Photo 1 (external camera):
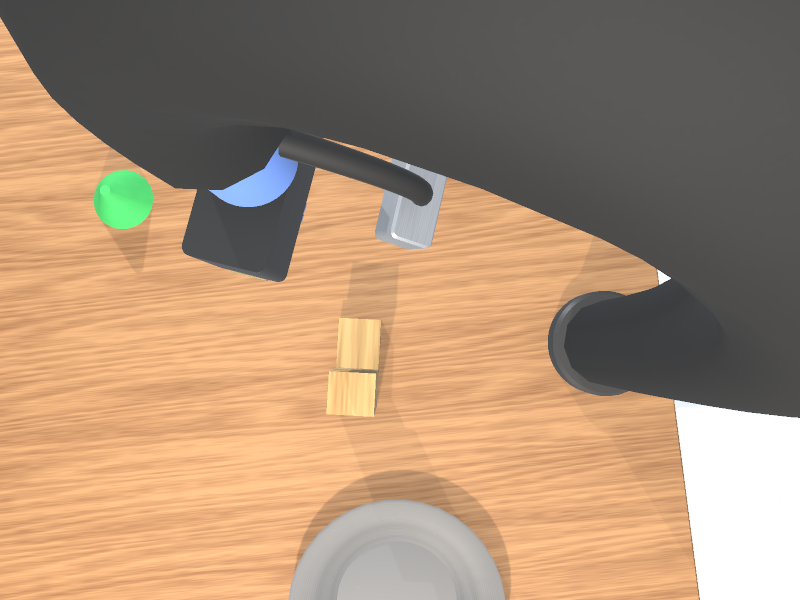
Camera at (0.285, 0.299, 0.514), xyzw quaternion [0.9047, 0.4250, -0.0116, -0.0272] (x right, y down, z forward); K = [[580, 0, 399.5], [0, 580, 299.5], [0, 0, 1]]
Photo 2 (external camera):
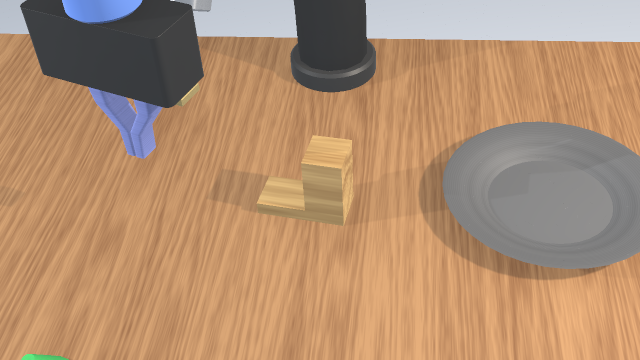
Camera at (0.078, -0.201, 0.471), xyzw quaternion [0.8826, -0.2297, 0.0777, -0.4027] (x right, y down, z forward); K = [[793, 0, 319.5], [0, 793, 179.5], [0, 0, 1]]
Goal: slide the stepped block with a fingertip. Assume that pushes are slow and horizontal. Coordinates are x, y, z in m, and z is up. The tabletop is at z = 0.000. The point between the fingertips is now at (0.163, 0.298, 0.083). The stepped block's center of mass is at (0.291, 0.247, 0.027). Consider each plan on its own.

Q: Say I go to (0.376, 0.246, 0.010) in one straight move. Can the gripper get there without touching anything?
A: No.

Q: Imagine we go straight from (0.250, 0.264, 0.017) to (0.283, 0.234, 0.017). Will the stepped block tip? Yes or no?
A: No

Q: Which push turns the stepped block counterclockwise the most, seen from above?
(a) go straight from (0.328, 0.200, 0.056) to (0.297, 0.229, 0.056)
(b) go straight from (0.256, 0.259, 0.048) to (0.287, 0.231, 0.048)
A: (b)

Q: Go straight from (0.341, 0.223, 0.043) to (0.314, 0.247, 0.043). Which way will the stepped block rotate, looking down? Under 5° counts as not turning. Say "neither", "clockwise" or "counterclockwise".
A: counterclockwise

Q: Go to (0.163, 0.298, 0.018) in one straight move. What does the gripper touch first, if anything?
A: Nothing

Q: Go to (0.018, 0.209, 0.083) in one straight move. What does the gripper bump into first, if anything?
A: Nothing

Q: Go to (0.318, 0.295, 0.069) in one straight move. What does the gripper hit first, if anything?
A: Nothing
